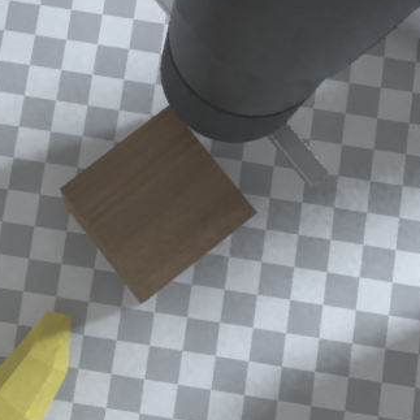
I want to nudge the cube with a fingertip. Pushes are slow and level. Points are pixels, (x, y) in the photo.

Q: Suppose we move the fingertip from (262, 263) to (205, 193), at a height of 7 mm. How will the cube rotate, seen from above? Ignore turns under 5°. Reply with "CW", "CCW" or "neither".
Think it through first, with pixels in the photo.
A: In the photo, it goes mostly up.
The center of mass is at (154, 209). Projected to the push's height, it's at (151, 215).
The push's line passes right of the center of mass.
Pushing up, right of the center of mass, turns it counterclockwise.
Answer: CCW
